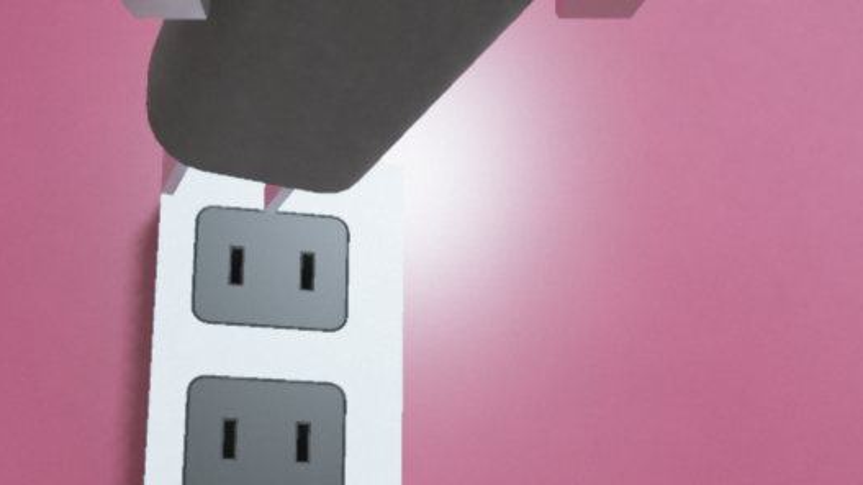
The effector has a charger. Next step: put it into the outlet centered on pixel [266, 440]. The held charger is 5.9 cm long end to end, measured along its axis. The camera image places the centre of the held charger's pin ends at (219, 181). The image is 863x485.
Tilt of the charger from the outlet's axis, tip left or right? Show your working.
Tip at (219, 181)
30 mm back along its center line: (299, 57)
If it were straight, that would be at (225, 36)
The difference has a component of 75.3 px right
At about 10.72 px/mm, that's 75.3 / 10.72 = 7.0 mm
Its tail end leans asin(7.0 / 30) = 13° that way, so its tip points left
Answer: Left

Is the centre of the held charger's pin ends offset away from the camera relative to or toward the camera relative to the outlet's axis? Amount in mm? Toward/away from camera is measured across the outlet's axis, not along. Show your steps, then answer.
Tip at (219, 181), outlet at (266, 440)
Gap along the axis ≈ 54.5 mm
Pushed straight in, it lands at (212, 321)
Its miss has a component of 109.0 px away from the camera
Scale that way ≈ 5.53 px/mm
Offset = 109.0 / 5.53 = 19.7 mm
Answer: Away, 19.7 mm

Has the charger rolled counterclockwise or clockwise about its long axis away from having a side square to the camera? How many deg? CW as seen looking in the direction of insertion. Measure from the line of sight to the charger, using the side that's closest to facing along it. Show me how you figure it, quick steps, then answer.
Across its tip, its midline runs from (161, 170) to (274, 191)
Square to the camera, that would run from (169, 146) to (267, 214)
So it's rolled about 27° counterclockwise
Answer: Counterclockwise, 27°

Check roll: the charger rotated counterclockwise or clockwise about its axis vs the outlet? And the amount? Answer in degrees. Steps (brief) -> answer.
Across its tip, its midline runs from (161, 170) to (274, 191)
Matched to the outlet, that would run from (161, 169) to (274, 191)
So it's rolled about 1° counterclockwise
Answer: Counterclockwise, 1°
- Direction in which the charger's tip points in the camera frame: [-0.40, 0.15, 0.90]
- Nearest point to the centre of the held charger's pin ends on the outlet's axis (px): (295, 349)
